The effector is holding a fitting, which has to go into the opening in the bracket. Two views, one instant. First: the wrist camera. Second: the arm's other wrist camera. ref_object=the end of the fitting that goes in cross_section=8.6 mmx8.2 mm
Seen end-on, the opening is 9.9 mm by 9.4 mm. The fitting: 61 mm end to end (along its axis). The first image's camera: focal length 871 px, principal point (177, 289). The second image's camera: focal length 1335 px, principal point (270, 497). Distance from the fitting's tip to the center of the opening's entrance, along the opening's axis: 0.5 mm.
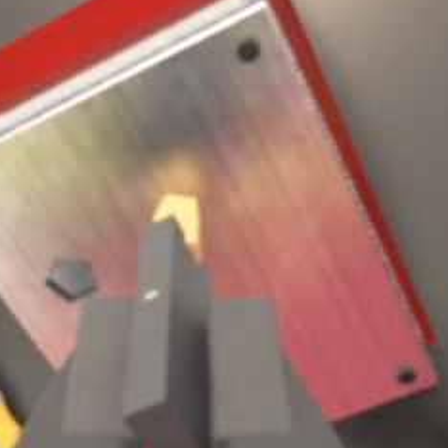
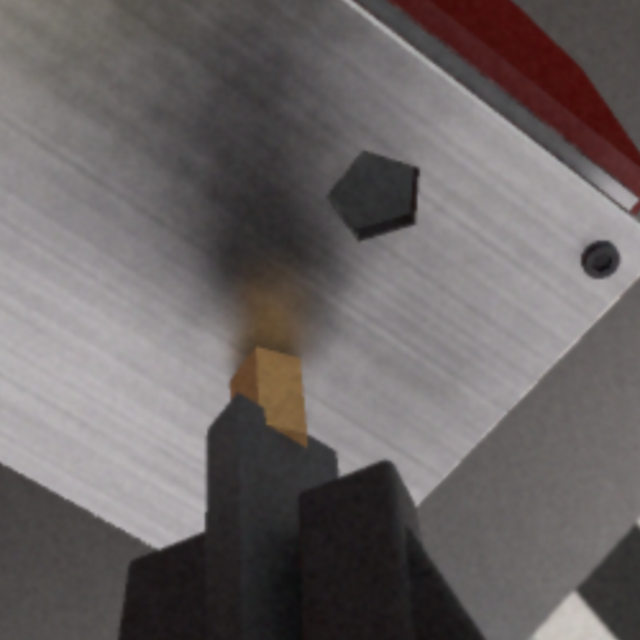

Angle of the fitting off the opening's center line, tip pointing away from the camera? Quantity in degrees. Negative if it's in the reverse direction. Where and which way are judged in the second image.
0
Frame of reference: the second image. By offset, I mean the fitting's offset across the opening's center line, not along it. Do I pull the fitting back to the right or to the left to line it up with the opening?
right
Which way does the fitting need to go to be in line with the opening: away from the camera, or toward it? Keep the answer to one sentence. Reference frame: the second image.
It needs to go toward the camera.
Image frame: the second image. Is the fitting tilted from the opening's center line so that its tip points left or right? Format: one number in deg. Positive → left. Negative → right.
0
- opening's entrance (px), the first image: (72, 280)
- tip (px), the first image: (178, 213)
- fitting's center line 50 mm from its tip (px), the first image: (172, 389)
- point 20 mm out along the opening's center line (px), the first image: (58, 342)
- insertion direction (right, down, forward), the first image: [0.01, -0.54, 0.84]
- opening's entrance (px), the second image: (376, 196)
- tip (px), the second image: (268, 377)
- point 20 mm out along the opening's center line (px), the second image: (394, 278)
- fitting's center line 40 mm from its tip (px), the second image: (280, 596)
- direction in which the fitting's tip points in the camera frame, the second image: [-0.03, -0.58, 0.81]
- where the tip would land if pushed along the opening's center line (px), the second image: (268, 375)
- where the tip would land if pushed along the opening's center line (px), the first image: (178, 212)
